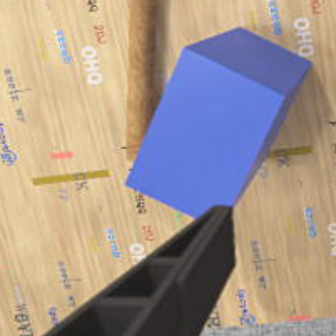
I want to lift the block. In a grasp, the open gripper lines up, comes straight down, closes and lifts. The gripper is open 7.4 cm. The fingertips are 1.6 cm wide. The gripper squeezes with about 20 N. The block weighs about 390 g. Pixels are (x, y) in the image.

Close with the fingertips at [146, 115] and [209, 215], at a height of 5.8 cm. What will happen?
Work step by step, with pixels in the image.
Way in: clear.
The fingers overlap it by 2.5 cm from their tips.
They meet a corner or a slope.
That's too steep for friction to hold.
Answer: It slips out as the fingers close.
